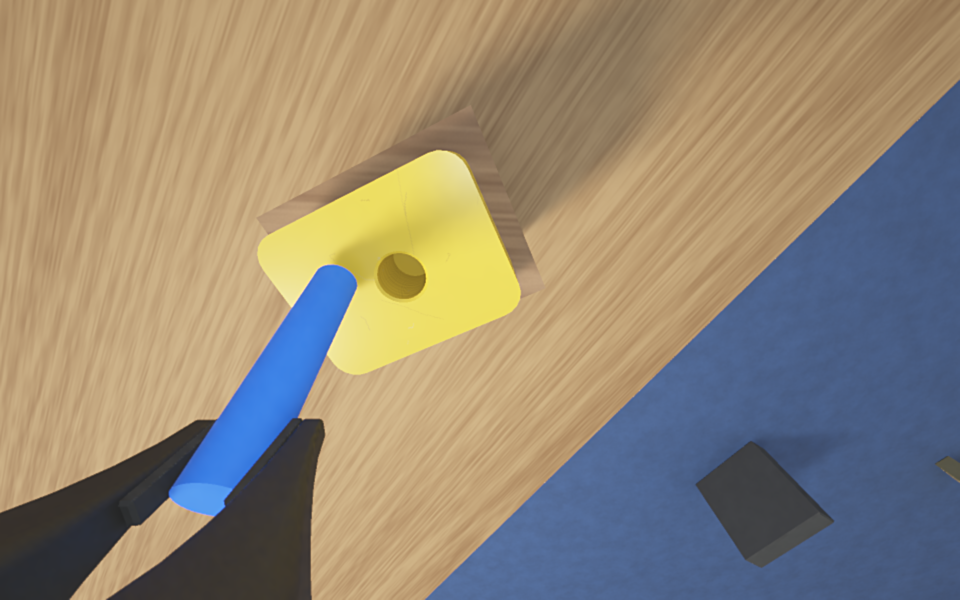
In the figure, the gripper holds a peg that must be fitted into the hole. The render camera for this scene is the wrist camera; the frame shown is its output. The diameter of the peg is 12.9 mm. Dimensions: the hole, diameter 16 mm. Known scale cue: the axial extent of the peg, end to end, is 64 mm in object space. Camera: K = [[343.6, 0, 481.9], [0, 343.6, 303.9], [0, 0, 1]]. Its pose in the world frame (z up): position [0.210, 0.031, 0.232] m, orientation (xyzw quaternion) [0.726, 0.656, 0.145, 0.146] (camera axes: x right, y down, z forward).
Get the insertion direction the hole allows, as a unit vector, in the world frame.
[0.00, 0.00, -1.00]
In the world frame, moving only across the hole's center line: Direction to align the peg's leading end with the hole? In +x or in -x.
+x
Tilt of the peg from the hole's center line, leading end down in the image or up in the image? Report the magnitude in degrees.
Up, 14°
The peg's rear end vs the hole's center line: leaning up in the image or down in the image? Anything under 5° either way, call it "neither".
Down
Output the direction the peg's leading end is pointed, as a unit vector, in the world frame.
[-0.24, 0.02, -0.97]
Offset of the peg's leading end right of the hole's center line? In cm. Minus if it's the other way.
-1.9
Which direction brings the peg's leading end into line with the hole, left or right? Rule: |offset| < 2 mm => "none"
Right
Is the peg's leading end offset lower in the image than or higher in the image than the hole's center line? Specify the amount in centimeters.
0.0 cm
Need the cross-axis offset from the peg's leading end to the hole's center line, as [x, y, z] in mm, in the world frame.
[2.1, 19.3, 0.0]
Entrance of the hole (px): (401, 277)
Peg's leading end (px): (336, 282)
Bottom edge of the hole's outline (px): (403, 300)
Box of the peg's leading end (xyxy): [314, 264, 357, 298]
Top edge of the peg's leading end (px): (330, 264)
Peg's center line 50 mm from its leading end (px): (256, 424)
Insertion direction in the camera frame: [-0.02, -0.40, 0.91]
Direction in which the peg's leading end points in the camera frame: [-0.02, -0.62, 0.79]
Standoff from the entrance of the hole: 0.5 cm
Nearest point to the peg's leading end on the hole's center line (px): (398, 282)
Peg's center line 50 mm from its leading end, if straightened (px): (232, 378)
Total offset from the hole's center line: 1.9 cm
